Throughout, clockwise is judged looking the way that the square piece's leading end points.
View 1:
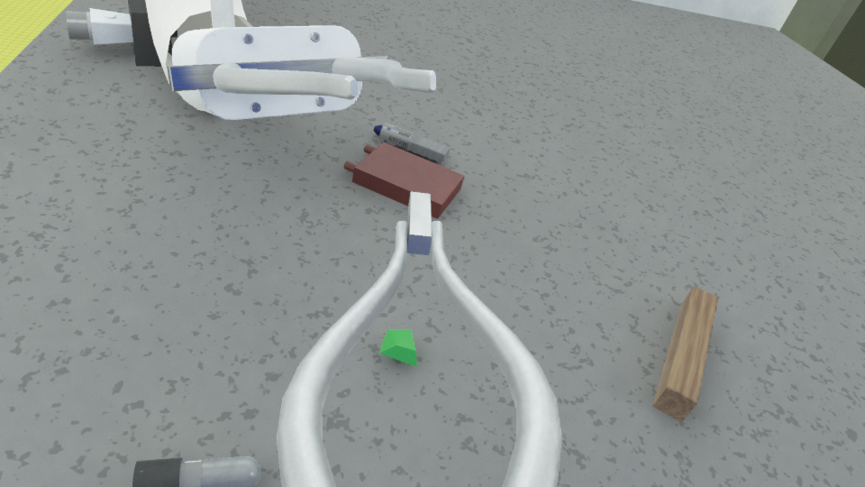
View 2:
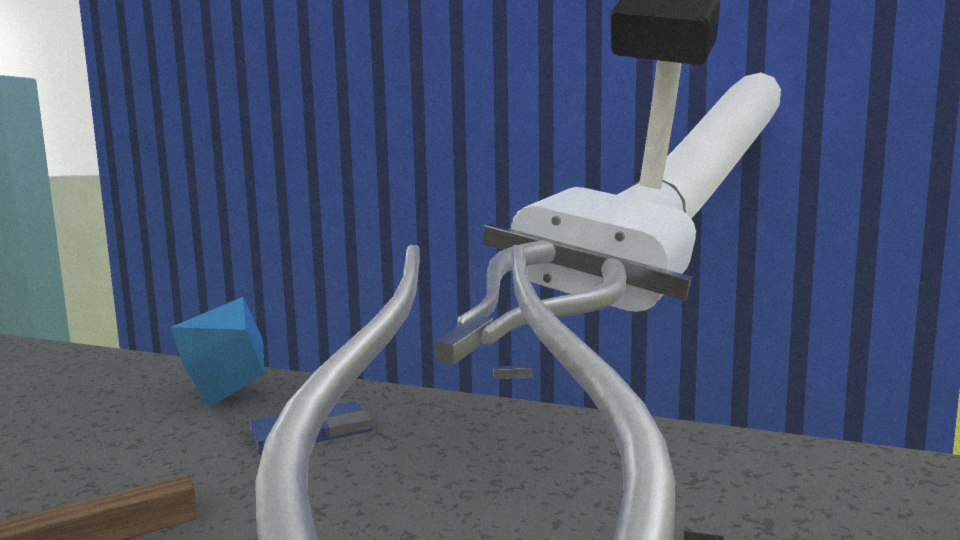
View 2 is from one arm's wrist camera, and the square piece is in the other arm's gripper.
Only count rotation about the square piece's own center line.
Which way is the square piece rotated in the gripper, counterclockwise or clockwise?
Clockwise
